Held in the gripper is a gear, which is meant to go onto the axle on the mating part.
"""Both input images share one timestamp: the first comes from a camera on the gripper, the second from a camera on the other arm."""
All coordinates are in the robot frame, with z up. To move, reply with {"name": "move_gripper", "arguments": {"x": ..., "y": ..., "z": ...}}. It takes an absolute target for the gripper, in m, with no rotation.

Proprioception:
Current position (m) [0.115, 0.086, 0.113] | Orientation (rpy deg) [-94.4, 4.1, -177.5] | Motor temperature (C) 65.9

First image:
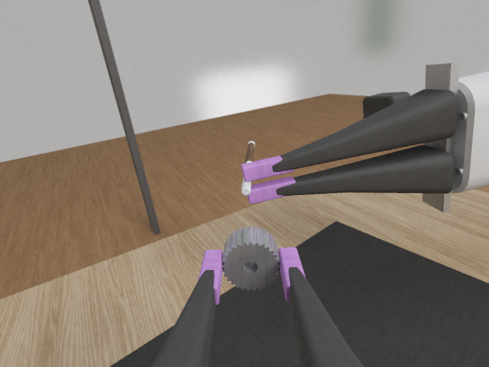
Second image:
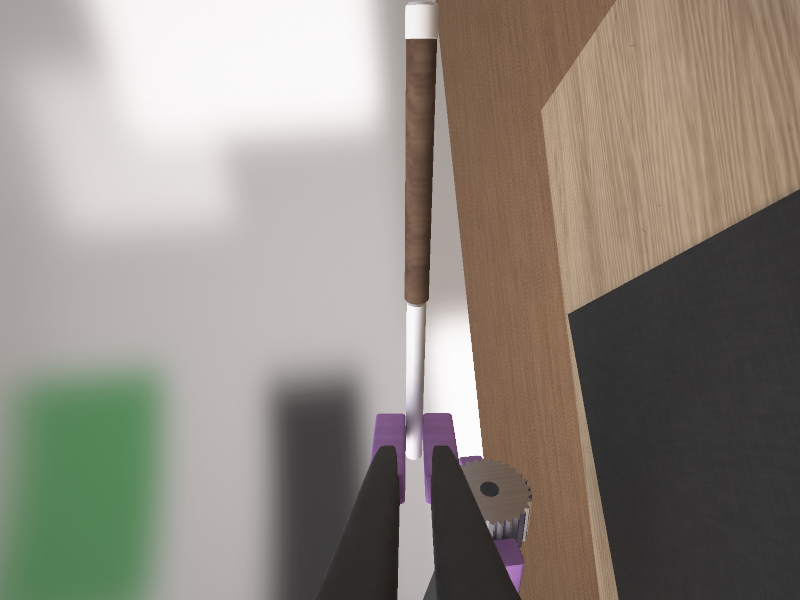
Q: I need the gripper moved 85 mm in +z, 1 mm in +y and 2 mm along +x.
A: {"name": "move_gripper", "arguments": {"x": 0.117, "y": 0.087, "z": 0.198}}
